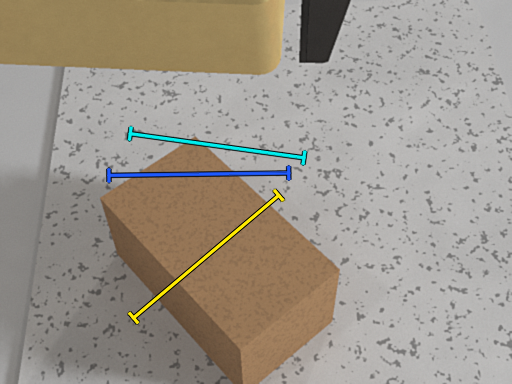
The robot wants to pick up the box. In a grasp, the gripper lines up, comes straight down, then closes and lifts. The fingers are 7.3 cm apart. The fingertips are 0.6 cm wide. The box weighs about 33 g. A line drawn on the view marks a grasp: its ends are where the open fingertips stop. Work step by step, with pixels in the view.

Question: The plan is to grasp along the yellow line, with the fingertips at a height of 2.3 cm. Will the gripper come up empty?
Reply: Open fingertips: [133, 317] and [278, 195]
Way in: clear.
The fingers overlap it by 1.6 cm from their tips.
Width at the pads: 4.3 cm
Once gripped, the pads press on it head-on.
Weight: about 33 g
Center of mass: [218, 261], 0.3 cm horizontally from the middle of where it's gripped
The pads can hold that.
Answer: No
